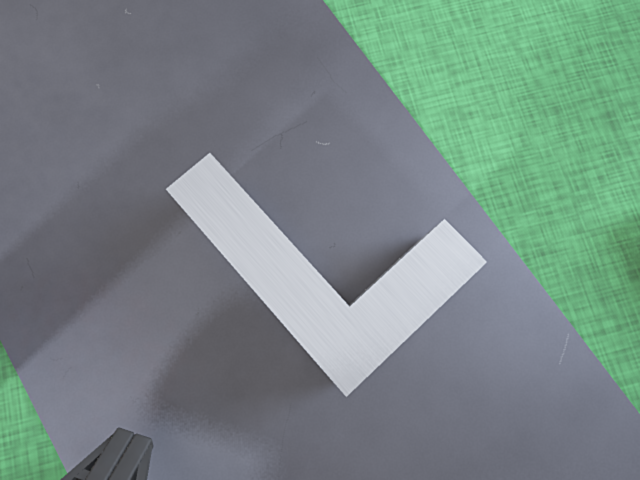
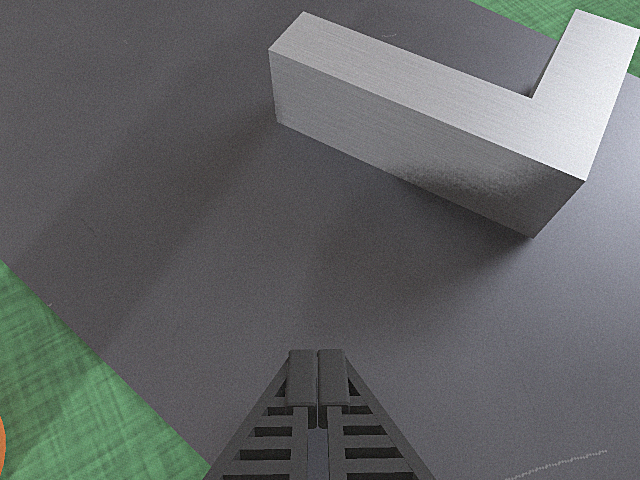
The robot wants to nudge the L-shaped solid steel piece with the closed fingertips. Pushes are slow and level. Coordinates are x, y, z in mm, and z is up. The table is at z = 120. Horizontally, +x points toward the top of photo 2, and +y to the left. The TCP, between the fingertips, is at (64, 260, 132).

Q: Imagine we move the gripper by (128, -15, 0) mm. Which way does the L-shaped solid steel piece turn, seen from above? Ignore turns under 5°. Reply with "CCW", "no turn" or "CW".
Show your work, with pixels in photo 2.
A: The push goes from (316, 360) to (354, 44).
In photo 2, it goes mostly up.
The center of mass is at (465, 116). Projected to the push's height, it's at (461, 126).
The push's line passes left of the center of mass.
Pushing up, left of the center of mass, turns it clockwise.
Answer: CW
